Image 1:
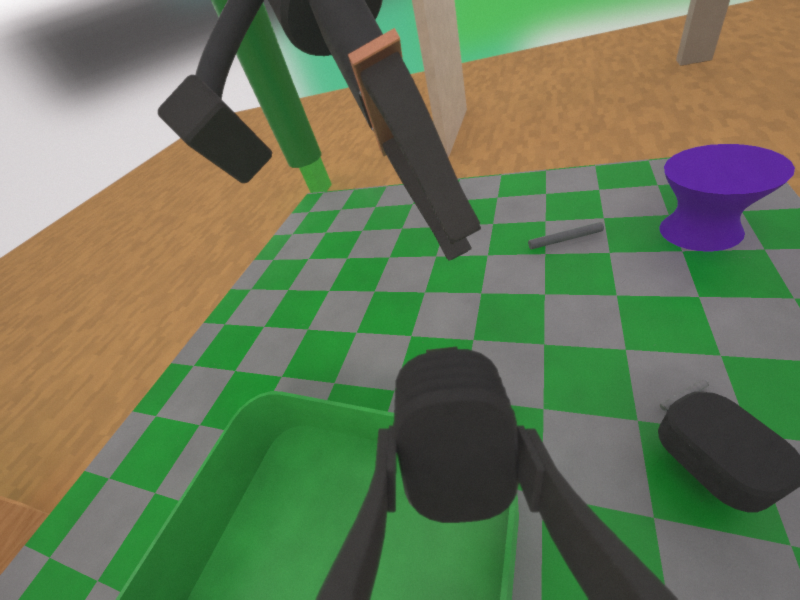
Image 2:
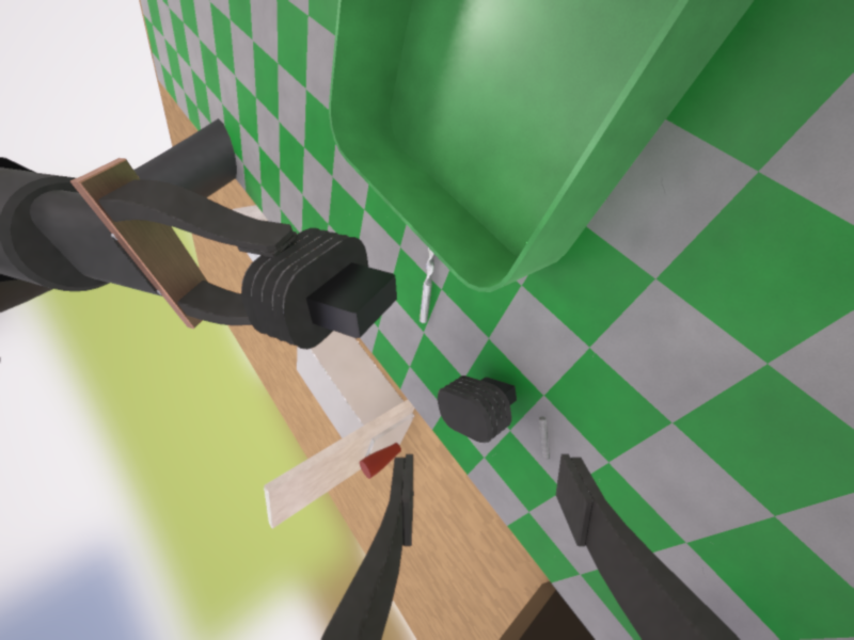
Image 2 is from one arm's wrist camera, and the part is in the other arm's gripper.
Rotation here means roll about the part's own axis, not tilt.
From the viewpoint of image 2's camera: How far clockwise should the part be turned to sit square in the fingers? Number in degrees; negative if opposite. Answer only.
-8

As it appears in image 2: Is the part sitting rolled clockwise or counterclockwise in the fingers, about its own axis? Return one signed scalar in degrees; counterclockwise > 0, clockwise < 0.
-8
